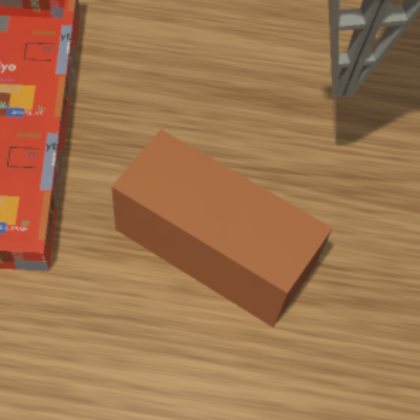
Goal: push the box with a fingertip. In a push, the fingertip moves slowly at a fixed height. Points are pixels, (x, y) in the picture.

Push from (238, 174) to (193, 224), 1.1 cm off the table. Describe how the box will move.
It slides, and turns counterclockwise by about 30° (seen from above).
